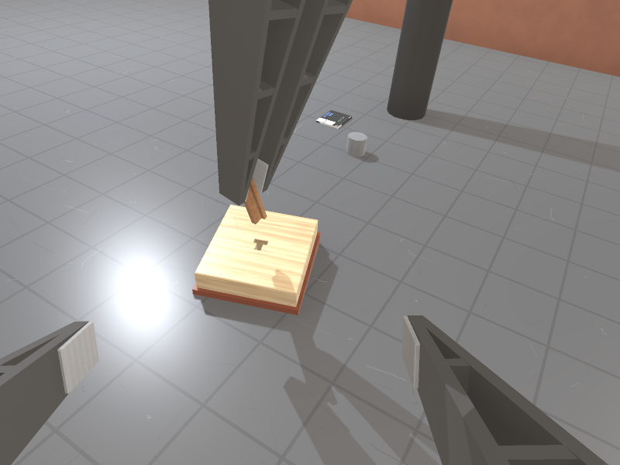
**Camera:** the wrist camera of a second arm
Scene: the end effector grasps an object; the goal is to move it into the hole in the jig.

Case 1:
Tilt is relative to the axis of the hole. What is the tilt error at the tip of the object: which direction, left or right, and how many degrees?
Right, 13.7°
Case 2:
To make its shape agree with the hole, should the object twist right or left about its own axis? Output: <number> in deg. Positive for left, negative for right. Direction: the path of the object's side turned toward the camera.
-22.4
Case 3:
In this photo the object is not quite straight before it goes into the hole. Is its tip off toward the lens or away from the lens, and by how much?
Away from the lens, 4.2°
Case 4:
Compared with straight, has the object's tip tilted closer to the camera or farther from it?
Farther from the camera.
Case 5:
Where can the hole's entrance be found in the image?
[259, 244]
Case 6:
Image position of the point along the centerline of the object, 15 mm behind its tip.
[250, 200]
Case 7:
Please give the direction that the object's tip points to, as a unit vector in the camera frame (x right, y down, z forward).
[0.18, 0.64, 0.74]
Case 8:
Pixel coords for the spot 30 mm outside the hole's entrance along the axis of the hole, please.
[258, 205]
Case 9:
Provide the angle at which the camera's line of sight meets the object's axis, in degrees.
45.5°
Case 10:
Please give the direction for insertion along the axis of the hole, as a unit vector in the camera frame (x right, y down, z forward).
[-0.05, 0.72, 0.69]
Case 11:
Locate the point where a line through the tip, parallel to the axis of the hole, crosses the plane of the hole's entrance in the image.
[259, 244]
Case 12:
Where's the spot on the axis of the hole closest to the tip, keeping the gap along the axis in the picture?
[258, 219]
